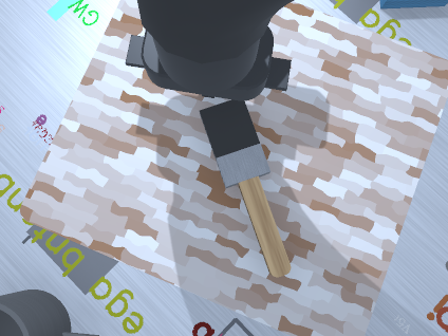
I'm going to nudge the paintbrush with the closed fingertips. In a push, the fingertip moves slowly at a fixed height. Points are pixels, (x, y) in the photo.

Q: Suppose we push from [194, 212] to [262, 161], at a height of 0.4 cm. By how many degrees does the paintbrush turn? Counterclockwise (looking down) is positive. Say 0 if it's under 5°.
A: -20
